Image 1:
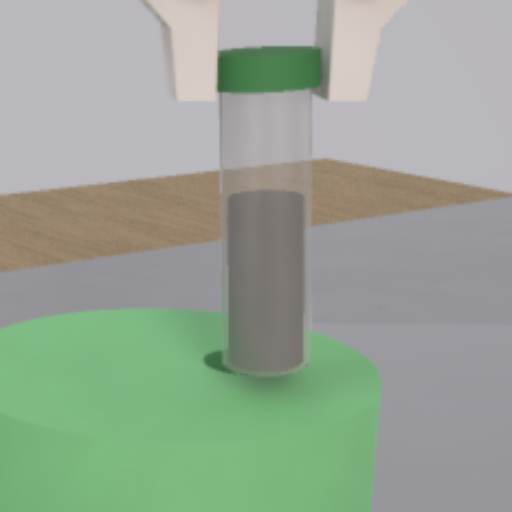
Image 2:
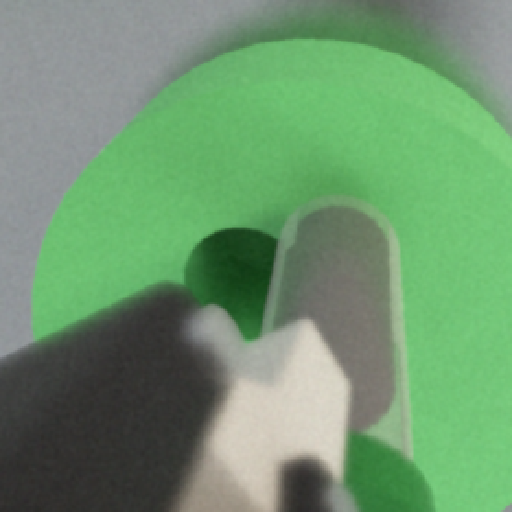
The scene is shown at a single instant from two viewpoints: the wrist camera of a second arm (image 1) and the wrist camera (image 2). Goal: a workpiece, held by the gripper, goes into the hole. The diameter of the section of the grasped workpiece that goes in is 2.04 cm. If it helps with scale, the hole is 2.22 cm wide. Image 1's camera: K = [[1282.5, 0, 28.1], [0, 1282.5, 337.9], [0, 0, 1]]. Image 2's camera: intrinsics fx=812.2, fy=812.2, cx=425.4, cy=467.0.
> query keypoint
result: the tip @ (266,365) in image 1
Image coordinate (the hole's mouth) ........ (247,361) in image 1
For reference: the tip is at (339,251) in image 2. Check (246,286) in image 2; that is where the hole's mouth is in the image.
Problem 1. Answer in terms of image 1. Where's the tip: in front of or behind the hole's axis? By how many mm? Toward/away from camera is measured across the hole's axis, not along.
In front, 19.3 mm

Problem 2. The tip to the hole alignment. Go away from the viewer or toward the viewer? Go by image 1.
Away

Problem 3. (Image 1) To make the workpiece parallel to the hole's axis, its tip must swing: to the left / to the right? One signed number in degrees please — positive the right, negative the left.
-3

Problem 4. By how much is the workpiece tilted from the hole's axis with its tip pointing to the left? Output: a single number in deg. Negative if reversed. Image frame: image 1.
-3
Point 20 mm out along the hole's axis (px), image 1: (251,285)
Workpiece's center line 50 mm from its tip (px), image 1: (265,156)
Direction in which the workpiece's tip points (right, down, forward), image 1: [0.06, 0.96, 0.29]
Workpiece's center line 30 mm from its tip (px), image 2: (333,343)
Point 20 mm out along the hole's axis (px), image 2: (228,339)
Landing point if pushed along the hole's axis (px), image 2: (341,238)
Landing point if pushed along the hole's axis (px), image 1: (265,387)
